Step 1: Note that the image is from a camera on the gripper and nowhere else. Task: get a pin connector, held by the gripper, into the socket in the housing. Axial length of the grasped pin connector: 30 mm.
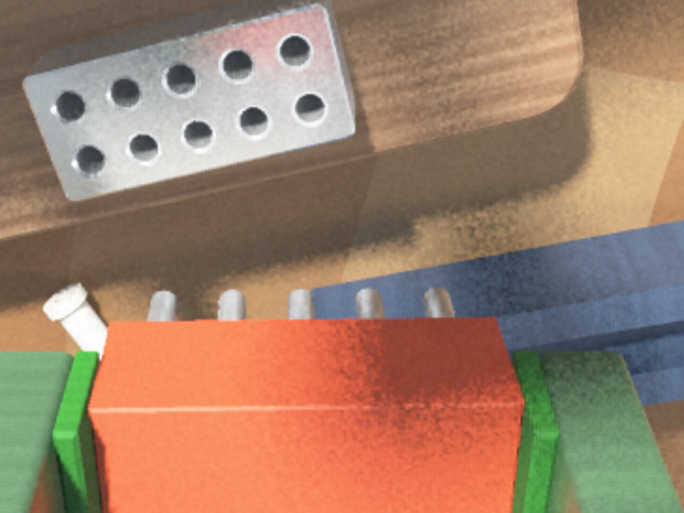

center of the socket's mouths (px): (189, 108)
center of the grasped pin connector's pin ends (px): (300, 330)
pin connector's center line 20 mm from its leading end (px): (305, 422)
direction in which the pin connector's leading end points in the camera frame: [-0.03, -0.54, 0.84]
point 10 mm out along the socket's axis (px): (180, 135)
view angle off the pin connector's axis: 29°
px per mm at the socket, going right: 7.4

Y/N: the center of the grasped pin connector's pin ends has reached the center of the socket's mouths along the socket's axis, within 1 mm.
no
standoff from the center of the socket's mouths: 34 mm
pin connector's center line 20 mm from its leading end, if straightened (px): (294, 426)
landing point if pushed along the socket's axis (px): (309, 211)
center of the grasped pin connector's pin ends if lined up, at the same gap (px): (154, 212)

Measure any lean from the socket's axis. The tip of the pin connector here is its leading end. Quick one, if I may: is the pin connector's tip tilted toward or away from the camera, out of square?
Away

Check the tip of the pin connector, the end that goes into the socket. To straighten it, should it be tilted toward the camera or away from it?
Toward the camera

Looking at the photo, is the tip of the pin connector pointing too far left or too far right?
It's pointing too far left.

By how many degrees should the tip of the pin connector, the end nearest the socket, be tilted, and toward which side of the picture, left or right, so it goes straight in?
3° to the right

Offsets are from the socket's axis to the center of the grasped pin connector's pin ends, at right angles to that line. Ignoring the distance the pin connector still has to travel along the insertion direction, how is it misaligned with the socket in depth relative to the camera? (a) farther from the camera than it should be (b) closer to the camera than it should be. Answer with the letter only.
a

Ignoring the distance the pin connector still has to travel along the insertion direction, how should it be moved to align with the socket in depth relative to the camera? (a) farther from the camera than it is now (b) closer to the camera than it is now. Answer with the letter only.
b

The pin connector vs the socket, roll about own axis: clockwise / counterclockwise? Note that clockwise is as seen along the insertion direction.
clockwise

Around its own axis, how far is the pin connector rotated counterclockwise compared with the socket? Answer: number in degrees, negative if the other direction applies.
-14

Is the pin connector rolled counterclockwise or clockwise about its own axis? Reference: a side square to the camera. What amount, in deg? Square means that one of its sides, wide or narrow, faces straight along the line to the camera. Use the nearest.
2° clockwise
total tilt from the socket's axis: 4°
